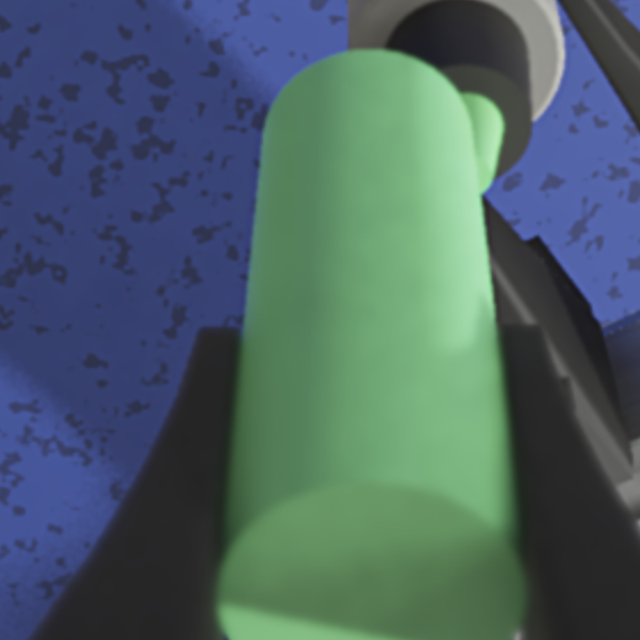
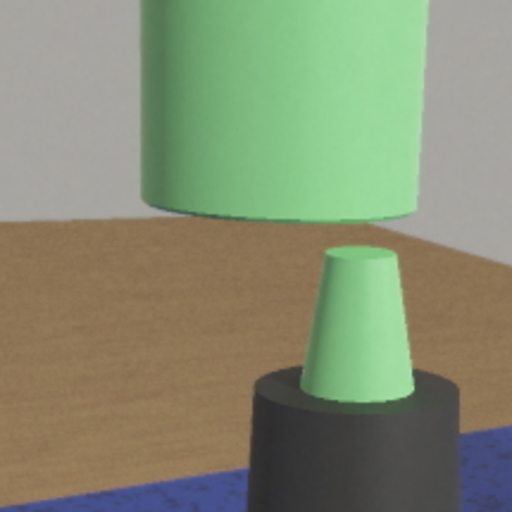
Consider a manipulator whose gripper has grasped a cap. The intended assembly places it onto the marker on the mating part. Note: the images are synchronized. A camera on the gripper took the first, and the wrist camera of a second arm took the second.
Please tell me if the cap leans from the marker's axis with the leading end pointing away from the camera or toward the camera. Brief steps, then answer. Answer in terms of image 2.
If it were straight, the cap would be seen about 81° from end-on
It's seen about 83° from end-on
Its rear end leans 83 - 81 = 2° away from the camera, so its leading end points toward the camera
Final answer: Toward
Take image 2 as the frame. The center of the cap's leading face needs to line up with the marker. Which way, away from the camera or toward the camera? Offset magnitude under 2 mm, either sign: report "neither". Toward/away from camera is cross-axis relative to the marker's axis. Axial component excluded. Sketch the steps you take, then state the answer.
Image 2: leading end at (278, 205), marker at (360, 252)
Image 1: leading end at (367, 143), marker at (467, 176)
Let g be the gap along the axis, d the offset away from image 2's camera, and s the offset to the right in image 2
s ≈ -5.3 mm
In image 2 it looks 2.8 mm out along the axis: 0.98 g + 0.17 d = 2.8
In image 1 it looks -3.7 mm out along the axis: 0.53 g - 0.77 d - 0.36 s = -3.7
Solving: g = 1.4 mm, d = 8.3 mm
Final answer: Toward
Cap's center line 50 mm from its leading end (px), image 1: (371, 529)
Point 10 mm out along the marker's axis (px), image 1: (473, 238)
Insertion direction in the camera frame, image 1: [0.01, -0.58, 0.81]
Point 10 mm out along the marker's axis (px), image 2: (365, 82)
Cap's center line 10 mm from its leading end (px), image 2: (283, 43)
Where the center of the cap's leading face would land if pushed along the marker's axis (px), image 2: (278, 228)
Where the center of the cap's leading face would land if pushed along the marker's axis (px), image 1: (367, 135)
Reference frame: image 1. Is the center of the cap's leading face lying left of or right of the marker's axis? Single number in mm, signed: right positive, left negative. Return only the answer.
-8.5
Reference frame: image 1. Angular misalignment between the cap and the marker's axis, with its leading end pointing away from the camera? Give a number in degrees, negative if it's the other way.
2
